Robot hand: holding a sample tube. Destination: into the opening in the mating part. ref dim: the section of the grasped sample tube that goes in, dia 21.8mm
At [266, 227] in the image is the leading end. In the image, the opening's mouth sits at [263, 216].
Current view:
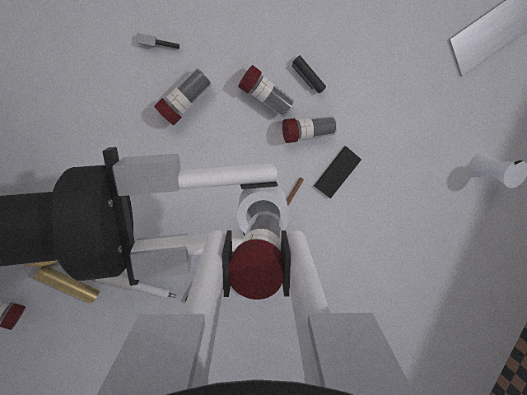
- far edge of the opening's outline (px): [264, 232]
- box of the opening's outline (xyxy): [246, 200, 280, 232]
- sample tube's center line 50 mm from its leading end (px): [256, 267]
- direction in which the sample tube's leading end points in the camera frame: [0.10, -0.30, 0.95]
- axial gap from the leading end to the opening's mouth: 22 mm
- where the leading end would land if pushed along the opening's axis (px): [265, 214]
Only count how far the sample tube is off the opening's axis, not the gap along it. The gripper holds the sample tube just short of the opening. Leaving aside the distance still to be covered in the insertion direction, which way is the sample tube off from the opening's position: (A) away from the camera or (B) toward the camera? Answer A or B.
B
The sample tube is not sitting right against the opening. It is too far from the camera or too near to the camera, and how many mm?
Too near to the camera, by 1 mm.
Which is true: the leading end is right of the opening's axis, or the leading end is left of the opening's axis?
right
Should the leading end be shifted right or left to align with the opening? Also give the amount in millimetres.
left, 2 mm
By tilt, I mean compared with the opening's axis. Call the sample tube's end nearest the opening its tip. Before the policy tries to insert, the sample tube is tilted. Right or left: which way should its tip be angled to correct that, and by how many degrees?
Left, 7 degrees
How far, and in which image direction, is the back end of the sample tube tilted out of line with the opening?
7° to the left
